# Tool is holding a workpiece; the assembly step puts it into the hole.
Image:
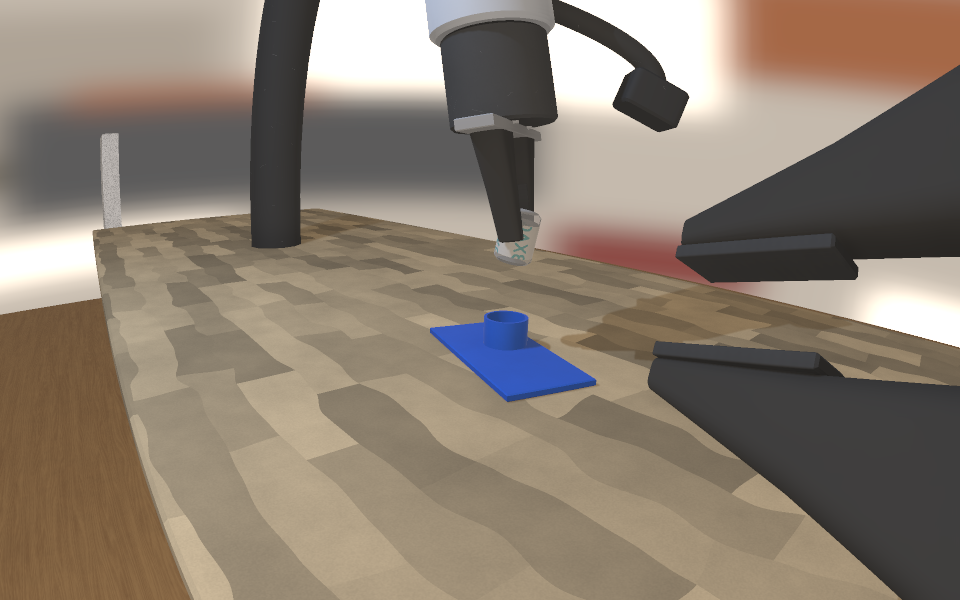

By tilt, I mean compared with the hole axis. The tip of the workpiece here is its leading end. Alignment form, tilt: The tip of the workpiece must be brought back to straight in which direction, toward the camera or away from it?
The tip must be brought back 4° toward the camera.

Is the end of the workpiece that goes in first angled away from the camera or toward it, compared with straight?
away

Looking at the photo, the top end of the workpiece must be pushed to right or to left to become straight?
left

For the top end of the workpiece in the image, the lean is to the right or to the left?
right

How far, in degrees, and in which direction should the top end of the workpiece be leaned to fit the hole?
10° to the left

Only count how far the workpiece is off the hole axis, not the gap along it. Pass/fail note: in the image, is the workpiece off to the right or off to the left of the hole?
Off to the right
